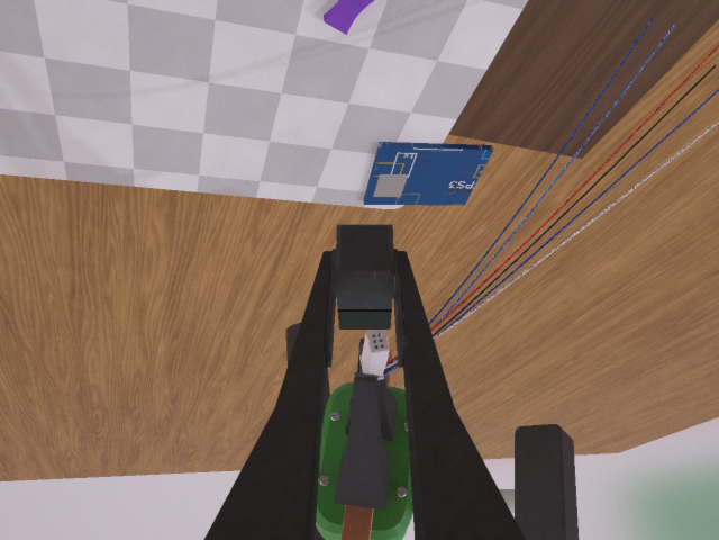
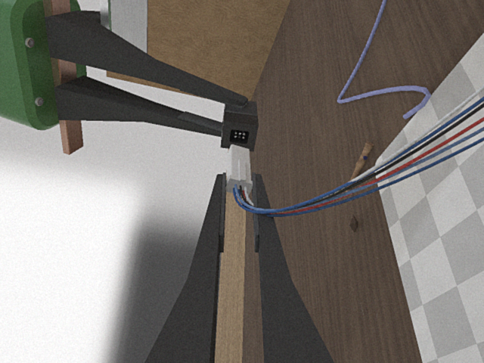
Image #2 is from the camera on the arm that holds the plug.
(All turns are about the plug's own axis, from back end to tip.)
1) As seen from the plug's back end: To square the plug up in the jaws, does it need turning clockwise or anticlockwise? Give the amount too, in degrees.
Anticlockwise, 20 deg
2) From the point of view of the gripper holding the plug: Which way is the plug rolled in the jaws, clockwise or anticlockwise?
Clockwise
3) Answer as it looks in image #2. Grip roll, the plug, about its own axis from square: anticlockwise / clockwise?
Clockwise
